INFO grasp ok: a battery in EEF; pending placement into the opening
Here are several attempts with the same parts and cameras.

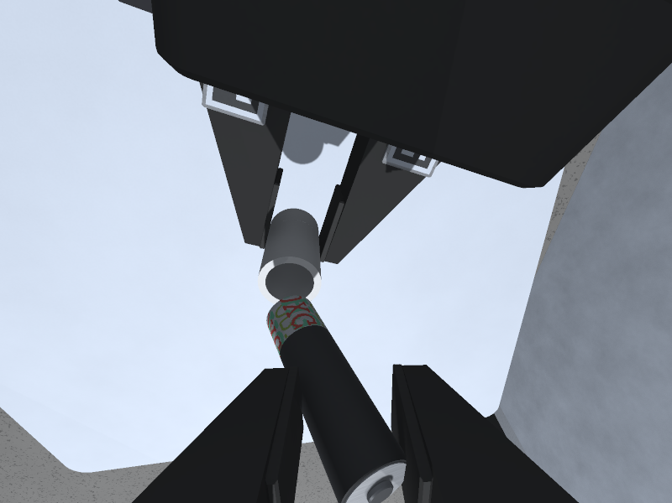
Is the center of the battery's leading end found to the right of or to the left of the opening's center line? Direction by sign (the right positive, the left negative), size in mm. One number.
1
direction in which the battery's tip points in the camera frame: [-0.43, -0.46, 0.78]
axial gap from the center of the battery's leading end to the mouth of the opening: 12 mm

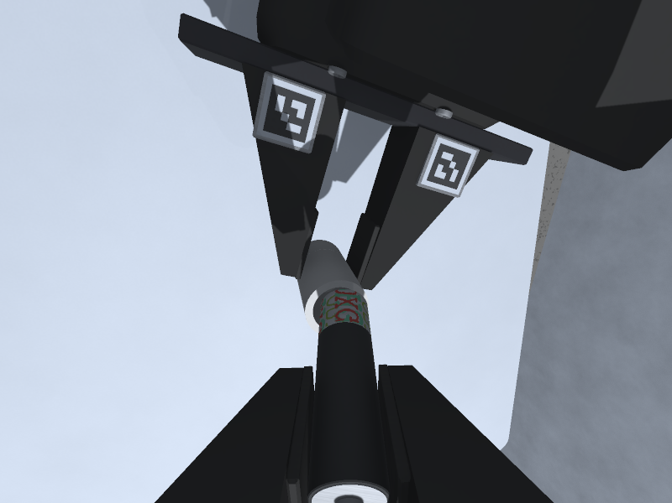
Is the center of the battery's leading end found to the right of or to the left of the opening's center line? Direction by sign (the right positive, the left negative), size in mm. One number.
2
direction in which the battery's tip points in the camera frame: [0.00, -0.53, 0.85]
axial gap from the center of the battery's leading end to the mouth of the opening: 3 mm
